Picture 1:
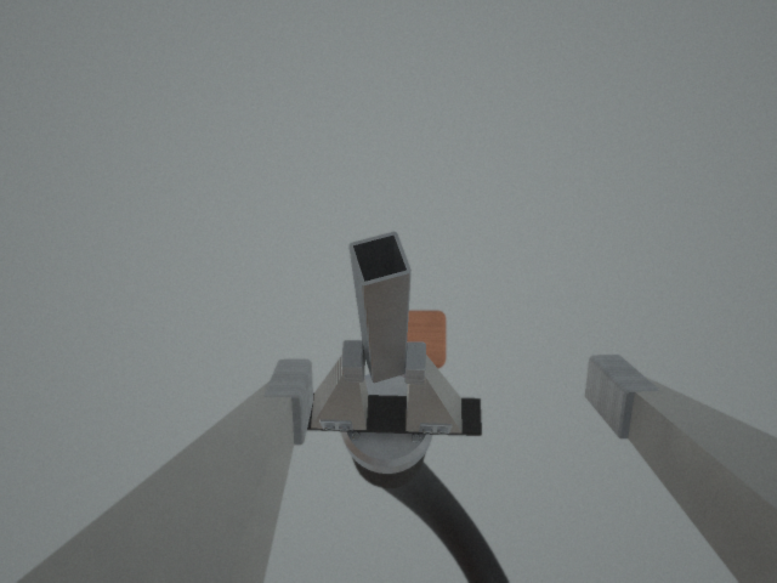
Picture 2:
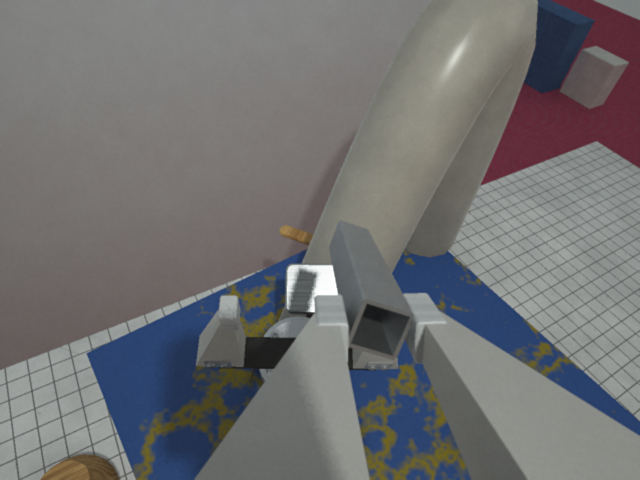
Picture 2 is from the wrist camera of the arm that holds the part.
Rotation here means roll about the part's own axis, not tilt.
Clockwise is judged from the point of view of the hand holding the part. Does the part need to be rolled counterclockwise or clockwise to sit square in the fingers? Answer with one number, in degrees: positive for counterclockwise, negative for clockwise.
19.1
